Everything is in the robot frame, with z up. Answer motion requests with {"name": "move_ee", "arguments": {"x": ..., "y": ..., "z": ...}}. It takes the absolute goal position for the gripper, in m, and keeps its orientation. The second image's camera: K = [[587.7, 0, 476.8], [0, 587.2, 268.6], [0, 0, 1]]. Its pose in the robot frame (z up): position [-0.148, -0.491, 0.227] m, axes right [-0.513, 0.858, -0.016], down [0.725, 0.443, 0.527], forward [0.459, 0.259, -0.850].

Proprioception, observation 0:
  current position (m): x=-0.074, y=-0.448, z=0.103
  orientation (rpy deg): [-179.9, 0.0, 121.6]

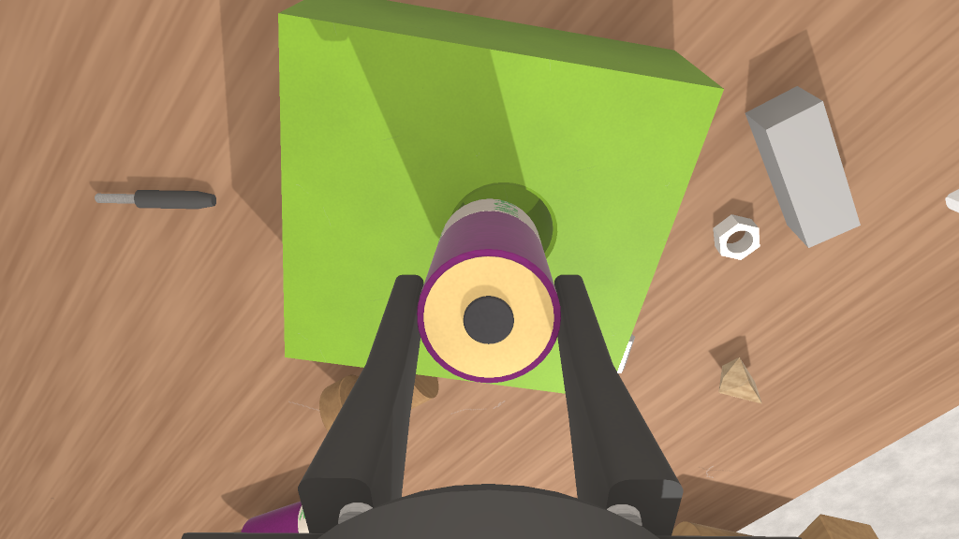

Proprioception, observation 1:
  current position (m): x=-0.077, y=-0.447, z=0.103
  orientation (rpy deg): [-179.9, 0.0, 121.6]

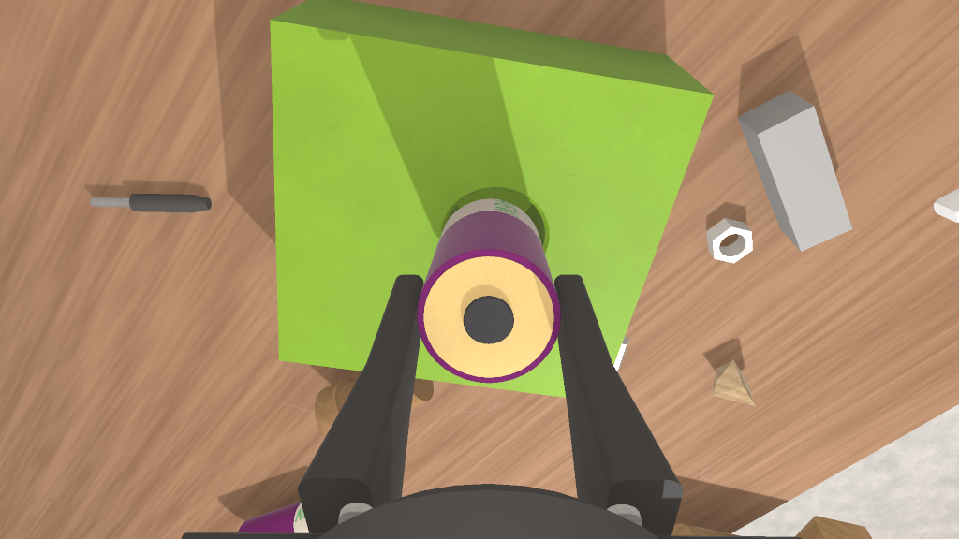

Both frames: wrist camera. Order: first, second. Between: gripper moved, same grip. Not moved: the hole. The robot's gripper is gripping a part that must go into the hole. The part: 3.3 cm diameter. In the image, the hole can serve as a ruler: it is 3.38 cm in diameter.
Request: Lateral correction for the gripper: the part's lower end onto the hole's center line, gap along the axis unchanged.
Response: {"name": "move_ee", "arguments": {"x": -0.078, "y": -0.446, "z": 0.103}}
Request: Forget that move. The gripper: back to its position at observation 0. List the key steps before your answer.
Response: Now at x=-0.077, y=-0.447, z=0.103
Move by x=0.003, y=-0.001, z=0.000
x: -0.077 + 0.003 = -0.074
y: -0.447 - 0.001 = -0.448
z: 0.103 + 0.000 = 0.103
So: {"name": "move_ee", "arguments": {"x": -0.074, "y": -0.448, "z": 0.103}}
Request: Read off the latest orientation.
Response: [-179.9, 0.0, 121.6]
